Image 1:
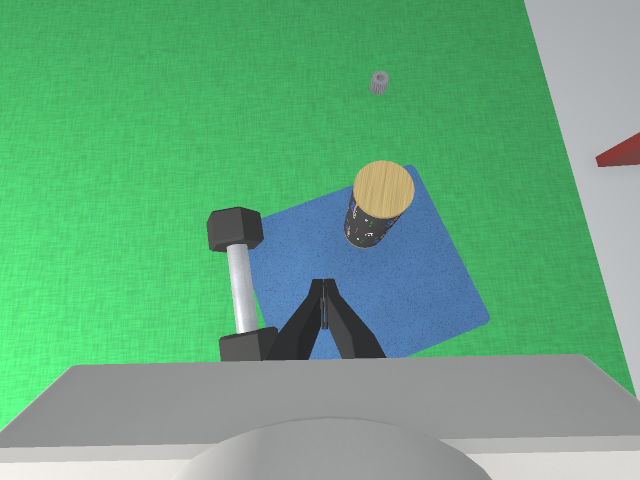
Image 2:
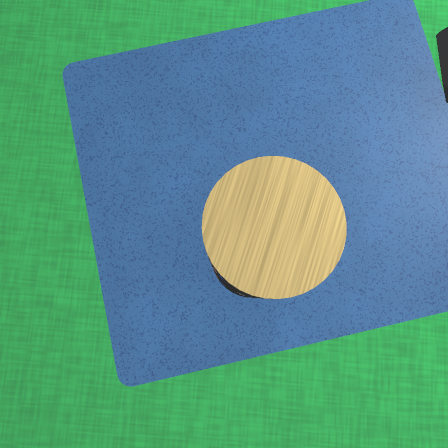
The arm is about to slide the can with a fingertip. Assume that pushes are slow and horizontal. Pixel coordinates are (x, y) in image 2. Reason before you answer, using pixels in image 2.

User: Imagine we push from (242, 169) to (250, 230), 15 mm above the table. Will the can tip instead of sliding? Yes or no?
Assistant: Center of mass: (259, 246)
The push is 15 mm up, and the edge of the base is 26 mm past the center of mass.
Tipping takes table friction over about 1.7, and most tables have less.
Answer: No
